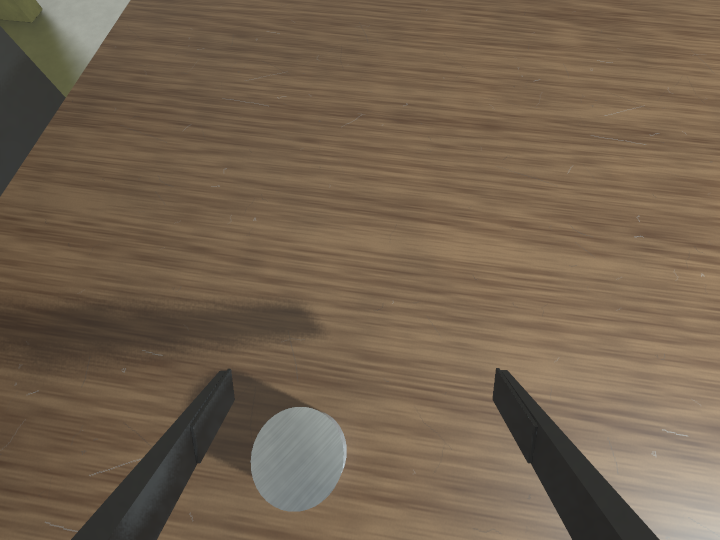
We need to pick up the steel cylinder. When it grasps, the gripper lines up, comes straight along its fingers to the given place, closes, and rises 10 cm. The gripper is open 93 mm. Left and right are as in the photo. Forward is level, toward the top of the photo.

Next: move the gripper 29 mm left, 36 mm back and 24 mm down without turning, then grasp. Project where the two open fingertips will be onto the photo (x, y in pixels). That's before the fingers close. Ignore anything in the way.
[165, 490] and [410, 490]

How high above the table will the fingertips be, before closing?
27 mm

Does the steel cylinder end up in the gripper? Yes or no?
No

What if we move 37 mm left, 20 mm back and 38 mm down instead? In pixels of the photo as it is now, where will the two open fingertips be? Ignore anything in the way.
[171, 440] and [385, 440]

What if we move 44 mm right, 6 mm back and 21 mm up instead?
[356, 399] and [673, 398]
